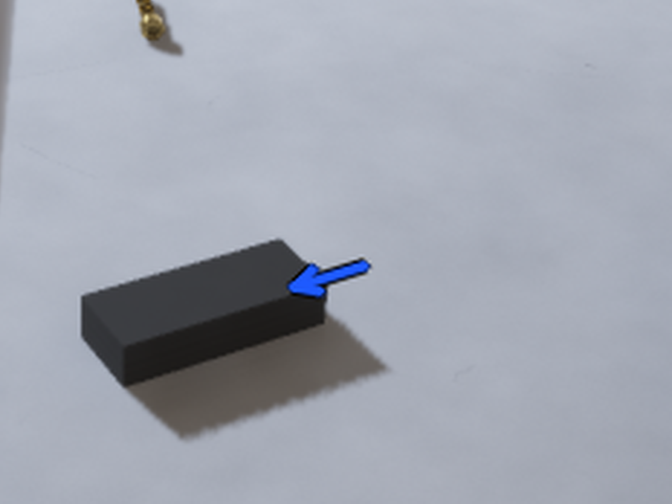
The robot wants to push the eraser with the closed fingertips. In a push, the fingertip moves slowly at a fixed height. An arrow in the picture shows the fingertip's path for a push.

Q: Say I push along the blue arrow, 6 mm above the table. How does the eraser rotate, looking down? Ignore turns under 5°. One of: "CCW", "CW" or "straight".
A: straight
